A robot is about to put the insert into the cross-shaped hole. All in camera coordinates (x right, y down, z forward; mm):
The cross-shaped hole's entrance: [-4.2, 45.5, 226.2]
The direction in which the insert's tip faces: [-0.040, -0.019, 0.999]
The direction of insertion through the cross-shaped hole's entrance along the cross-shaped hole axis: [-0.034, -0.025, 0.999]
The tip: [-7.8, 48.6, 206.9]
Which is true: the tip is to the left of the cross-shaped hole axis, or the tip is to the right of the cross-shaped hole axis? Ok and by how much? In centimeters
left, 0.4 cm
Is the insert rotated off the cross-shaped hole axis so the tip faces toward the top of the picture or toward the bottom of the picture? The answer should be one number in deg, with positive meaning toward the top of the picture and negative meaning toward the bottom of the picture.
0
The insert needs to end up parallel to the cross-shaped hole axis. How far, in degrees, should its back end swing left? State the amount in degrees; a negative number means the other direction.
0
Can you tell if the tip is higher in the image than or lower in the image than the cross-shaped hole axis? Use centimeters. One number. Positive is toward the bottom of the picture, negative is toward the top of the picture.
0.3
